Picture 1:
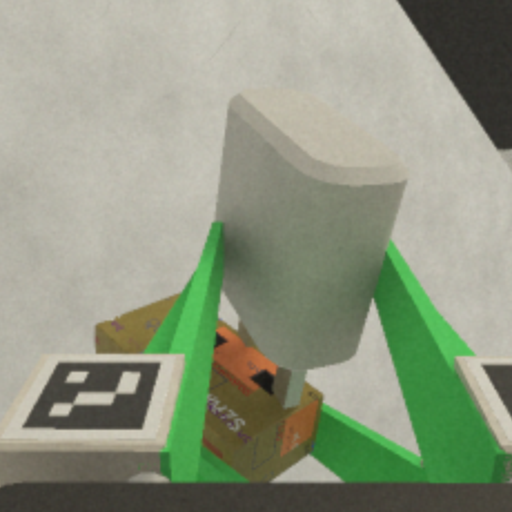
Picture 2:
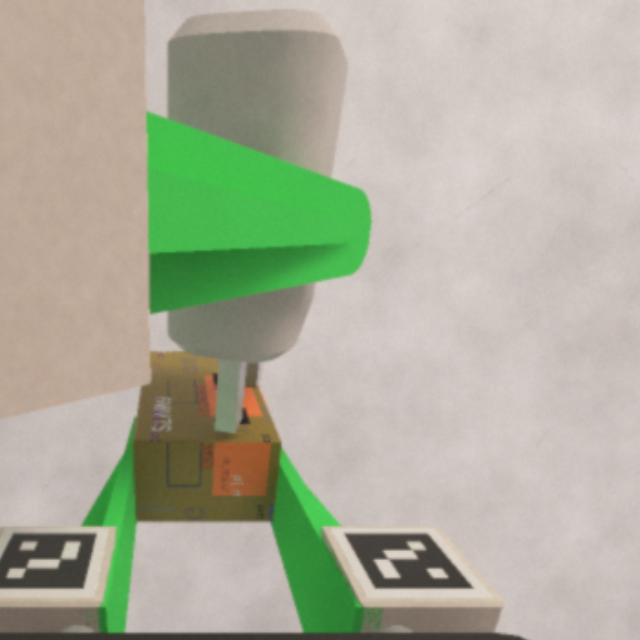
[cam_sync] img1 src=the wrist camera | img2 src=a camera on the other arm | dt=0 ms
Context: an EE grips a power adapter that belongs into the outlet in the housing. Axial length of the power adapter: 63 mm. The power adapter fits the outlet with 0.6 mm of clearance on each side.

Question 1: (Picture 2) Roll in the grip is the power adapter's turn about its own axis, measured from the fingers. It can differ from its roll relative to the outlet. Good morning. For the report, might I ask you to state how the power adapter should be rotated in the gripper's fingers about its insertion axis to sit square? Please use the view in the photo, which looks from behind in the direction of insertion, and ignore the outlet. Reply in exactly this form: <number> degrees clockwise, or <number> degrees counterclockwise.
24 degrees clockwise

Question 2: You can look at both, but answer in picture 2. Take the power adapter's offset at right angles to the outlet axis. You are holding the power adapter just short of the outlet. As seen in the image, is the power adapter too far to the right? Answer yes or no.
Yes

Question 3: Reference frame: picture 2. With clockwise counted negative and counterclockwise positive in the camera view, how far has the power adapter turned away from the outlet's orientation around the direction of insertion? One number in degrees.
-19°

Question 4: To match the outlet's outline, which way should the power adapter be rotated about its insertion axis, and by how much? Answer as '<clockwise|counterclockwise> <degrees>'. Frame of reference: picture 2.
counterclockwise 19

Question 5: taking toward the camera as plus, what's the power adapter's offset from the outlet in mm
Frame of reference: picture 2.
+8.0 mm

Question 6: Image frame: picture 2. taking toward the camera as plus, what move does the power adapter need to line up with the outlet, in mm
-8.0 mm

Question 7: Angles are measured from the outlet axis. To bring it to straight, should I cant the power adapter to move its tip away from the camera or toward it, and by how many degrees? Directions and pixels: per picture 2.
Tip toward the camera, 3°

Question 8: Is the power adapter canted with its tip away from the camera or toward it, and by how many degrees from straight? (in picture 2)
Tip away from the camera, 3°

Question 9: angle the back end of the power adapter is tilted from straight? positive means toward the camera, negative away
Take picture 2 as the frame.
+3°
